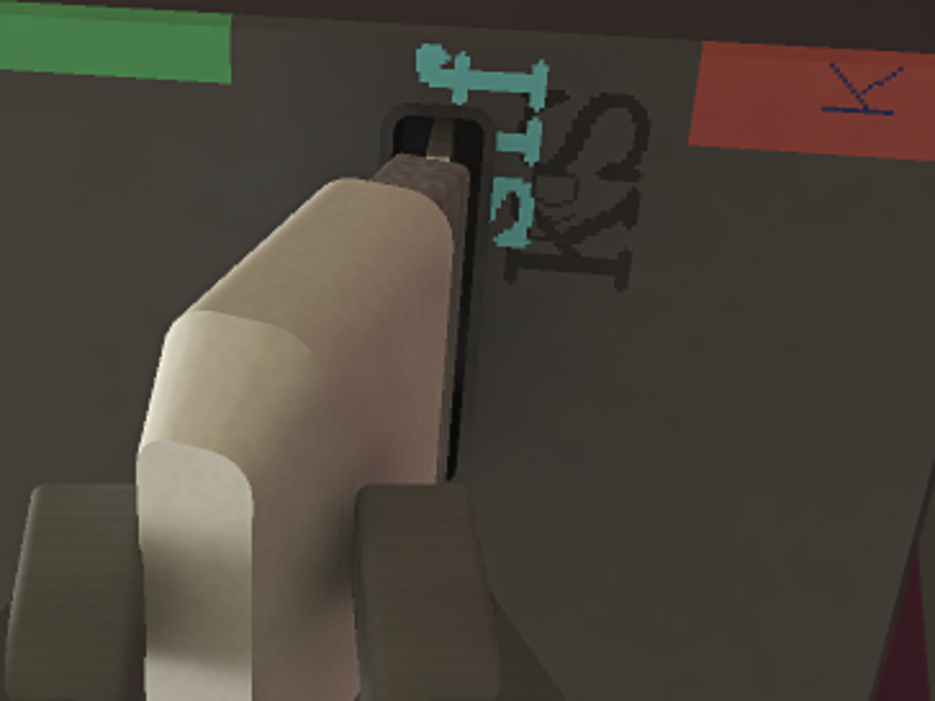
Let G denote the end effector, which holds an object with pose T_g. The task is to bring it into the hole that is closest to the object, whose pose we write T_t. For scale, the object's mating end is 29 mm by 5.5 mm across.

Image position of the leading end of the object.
[420, 349]
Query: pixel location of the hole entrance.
[426, 310]
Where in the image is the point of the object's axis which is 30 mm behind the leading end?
[231, 577]
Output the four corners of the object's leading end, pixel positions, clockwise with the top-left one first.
[394, 149], [472, 164], [442, 527], [375, 508]
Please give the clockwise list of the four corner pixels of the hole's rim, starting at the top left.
[394, 114], [485, 120], [455, 483], [375, 475]
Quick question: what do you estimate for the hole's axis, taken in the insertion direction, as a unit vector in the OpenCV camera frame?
[0.17, -0.56, 0.81]
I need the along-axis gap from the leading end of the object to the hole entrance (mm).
5.6 mm
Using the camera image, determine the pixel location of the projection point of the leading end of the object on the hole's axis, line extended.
[420, 346]
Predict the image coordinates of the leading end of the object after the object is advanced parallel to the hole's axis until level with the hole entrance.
[426, 313]
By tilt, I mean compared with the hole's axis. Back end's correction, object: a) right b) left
a
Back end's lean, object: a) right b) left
b
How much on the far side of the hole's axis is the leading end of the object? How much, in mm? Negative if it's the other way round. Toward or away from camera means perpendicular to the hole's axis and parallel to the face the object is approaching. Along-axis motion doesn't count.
0.2
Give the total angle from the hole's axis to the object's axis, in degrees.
16 degrees
